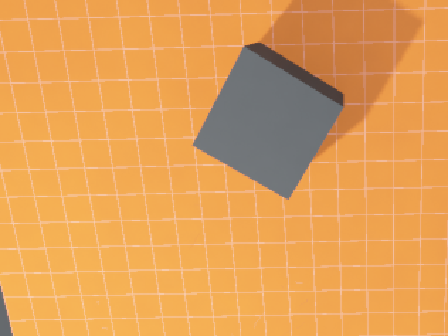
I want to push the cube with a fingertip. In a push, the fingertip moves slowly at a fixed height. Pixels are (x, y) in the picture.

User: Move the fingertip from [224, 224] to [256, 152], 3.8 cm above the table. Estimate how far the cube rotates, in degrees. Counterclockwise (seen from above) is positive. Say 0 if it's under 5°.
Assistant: 0
